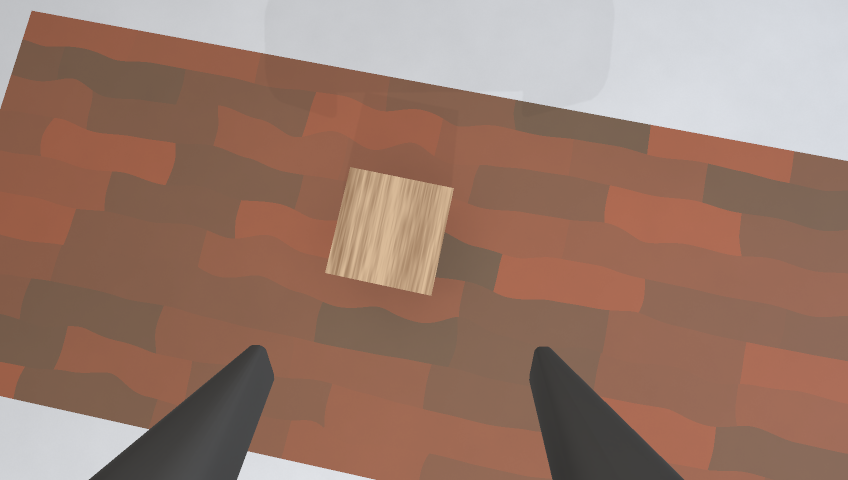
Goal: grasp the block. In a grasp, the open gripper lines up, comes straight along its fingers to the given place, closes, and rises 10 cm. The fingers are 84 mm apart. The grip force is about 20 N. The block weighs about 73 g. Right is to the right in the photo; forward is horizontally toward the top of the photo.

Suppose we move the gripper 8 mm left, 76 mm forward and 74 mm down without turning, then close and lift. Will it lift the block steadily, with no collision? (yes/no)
yes

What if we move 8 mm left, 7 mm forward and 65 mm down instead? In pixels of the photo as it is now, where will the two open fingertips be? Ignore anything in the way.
(305, 322) and (481, 322)

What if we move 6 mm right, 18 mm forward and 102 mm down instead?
(350, 297) and (498, 297)
